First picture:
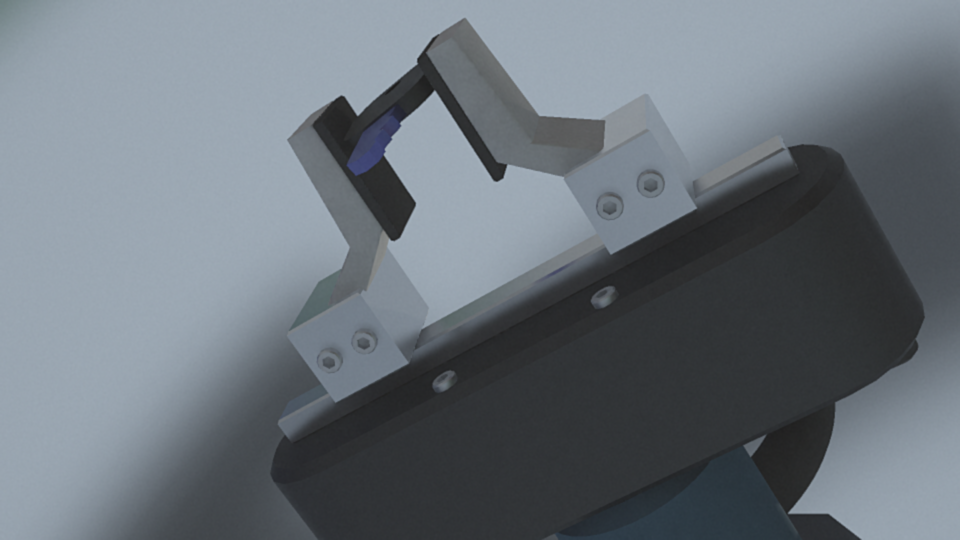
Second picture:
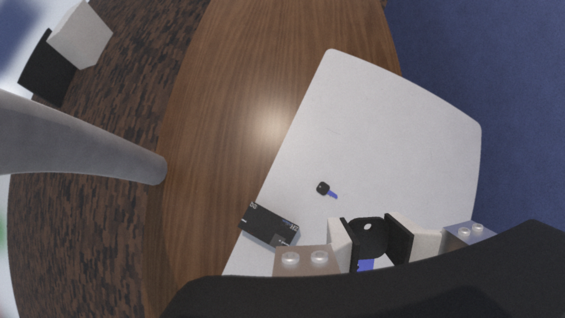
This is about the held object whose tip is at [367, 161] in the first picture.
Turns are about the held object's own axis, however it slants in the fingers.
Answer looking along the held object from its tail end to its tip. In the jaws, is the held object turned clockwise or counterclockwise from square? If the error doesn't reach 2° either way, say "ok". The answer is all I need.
clockwise

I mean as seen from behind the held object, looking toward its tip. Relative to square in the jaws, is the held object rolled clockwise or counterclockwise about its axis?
clockwise

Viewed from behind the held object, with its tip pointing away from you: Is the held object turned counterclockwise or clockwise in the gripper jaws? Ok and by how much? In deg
clockwise, 8°

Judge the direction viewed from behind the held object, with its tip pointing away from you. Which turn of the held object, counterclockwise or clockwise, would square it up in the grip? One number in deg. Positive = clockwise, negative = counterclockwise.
-8
